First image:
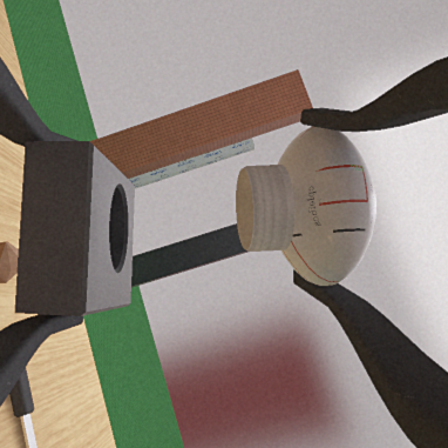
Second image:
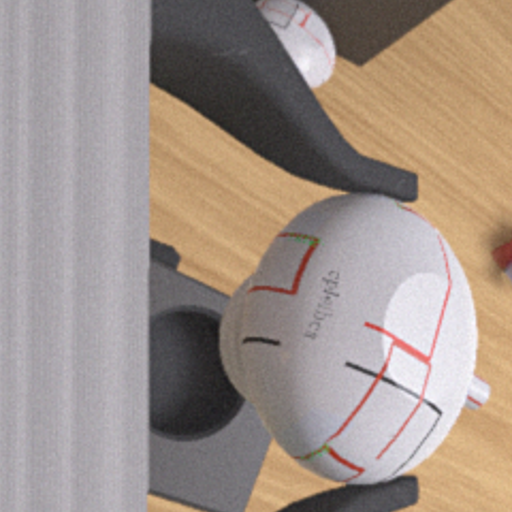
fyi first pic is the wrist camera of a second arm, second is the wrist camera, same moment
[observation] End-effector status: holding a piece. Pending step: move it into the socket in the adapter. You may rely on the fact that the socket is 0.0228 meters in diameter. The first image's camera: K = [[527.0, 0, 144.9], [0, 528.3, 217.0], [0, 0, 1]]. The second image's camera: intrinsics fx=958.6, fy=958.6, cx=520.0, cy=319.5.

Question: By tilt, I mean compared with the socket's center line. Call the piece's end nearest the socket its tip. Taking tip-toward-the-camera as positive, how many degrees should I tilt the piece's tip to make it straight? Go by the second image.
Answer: -12 degrees

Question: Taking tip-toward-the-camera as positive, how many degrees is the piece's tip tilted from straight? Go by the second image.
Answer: 12 degrees

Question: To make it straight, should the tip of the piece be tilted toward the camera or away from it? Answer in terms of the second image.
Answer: The tip should be tilted 12° away from the camera.

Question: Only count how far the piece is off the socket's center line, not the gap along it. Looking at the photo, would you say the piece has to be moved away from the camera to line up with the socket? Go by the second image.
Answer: Yes

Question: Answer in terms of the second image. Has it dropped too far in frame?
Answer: No

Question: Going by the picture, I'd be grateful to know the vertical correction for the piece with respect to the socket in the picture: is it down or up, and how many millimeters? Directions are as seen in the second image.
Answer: Down, 6.2 mm
